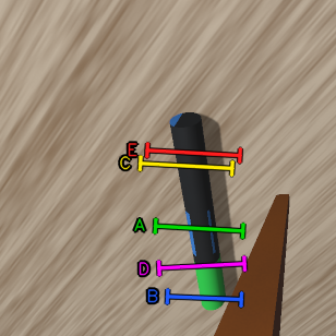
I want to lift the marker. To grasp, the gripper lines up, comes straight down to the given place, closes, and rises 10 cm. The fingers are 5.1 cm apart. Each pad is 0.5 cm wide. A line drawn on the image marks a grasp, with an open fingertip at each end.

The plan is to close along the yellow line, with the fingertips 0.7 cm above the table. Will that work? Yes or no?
Yes
